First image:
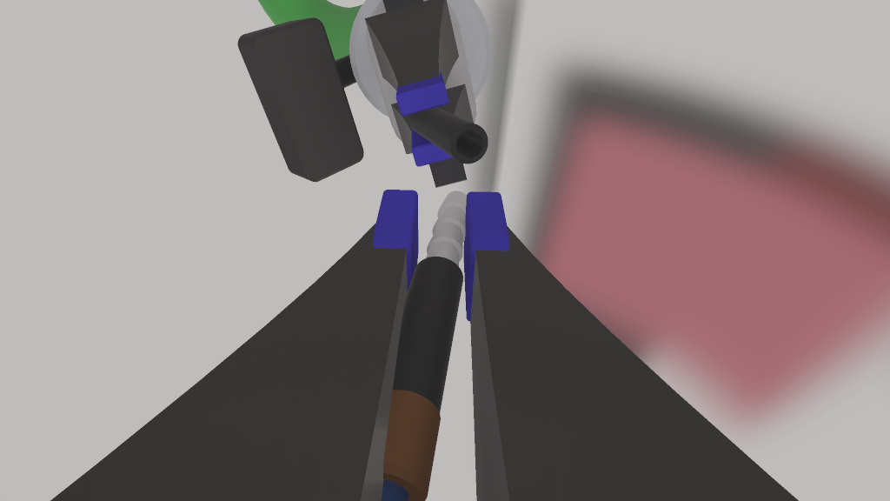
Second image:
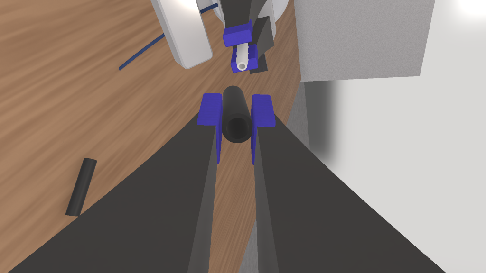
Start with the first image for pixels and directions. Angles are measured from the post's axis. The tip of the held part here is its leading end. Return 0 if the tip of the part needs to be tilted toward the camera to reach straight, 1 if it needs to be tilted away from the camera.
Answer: 1
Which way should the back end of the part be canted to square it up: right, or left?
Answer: It should be canted right.
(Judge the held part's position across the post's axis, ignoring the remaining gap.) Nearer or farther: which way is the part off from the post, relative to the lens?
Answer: Nearer
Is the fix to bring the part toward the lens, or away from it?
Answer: Away from the lens, 3.6 mm.
